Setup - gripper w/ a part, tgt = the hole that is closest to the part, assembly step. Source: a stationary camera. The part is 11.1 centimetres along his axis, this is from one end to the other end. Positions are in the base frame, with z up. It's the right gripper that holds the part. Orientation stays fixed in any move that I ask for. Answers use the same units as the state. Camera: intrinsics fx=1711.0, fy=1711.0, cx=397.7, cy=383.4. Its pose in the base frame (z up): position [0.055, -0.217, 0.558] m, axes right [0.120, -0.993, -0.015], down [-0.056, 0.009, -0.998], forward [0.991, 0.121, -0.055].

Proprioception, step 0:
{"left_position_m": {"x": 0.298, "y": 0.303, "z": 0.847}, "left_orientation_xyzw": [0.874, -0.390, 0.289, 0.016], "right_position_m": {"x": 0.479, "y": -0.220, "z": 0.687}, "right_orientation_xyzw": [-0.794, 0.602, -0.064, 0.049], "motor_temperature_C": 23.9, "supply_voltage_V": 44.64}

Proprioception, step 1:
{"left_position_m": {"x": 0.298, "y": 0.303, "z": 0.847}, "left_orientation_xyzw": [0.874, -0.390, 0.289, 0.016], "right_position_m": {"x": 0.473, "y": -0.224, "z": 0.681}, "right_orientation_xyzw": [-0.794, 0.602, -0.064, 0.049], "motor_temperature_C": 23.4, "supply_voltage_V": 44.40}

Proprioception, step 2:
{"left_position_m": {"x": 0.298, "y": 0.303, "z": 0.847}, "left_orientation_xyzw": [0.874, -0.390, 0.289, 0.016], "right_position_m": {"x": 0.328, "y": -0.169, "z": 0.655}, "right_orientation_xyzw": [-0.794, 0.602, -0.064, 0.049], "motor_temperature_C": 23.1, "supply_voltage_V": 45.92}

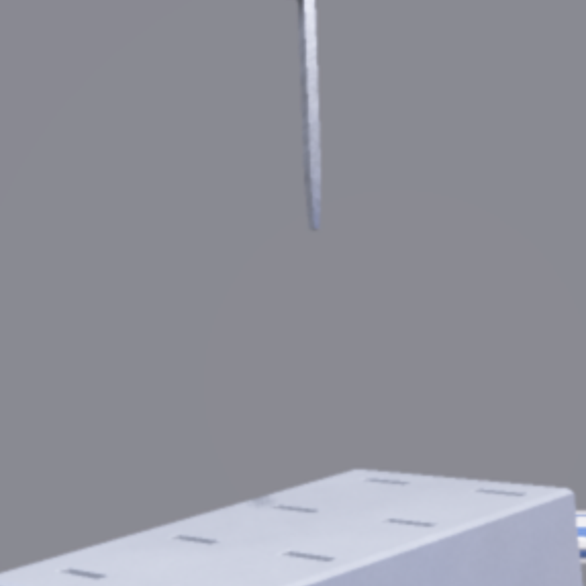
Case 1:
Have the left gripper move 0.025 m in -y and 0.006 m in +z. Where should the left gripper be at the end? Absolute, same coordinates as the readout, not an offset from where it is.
{"x": 0.298, "y": 0.278, "z": 0.853}

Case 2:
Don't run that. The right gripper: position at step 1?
{"x": 0.473, "y": -0.224, "z": 0.681}
